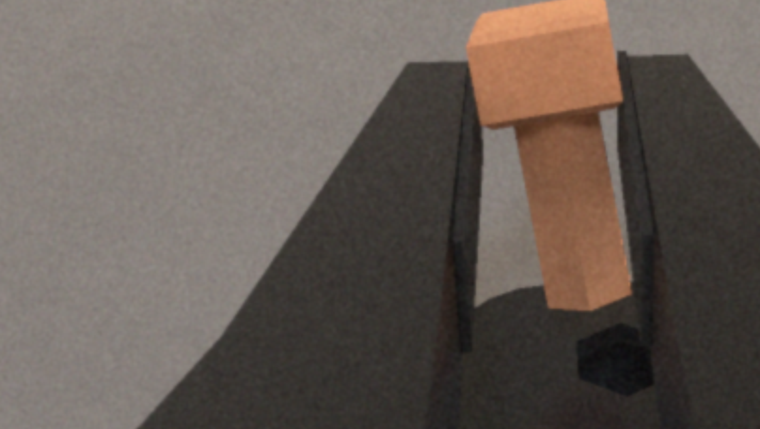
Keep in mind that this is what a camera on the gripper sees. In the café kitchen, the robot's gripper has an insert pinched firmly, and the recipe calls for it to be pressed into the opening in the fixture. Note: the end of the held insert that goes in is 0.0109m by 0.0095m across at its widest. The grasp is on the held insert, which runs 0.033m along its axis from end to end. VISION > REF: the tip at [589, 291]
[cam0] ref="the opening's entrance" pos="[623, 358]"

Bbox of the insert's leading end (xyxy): [548, 273, 630, 310]
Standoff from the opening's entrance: 10.0 mm
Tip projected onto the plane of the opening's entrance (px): [590, 359]
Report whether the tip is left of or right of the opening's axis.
Left
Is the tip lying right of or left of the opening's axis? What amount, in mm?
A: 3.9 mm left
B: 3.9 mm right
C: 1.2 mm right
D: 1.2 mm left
A
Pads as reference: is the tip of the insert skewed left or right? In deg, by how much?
Right, 9 degrees
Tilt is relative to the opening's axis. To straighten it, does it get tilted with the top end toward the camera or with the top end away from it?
Top toward
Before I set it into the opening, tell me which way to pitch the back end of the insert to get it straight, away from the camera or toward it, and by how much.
Toward the camera by 16°
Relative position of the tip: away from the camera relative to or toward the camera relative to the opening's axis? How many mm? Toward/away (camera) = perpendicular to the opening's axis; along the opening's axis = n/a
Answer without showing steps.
Toward, 0.2 mm
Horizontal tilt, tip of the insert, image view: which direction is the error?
Right
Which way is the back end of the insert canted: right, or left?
It's canted left.
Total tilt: 19 degrees
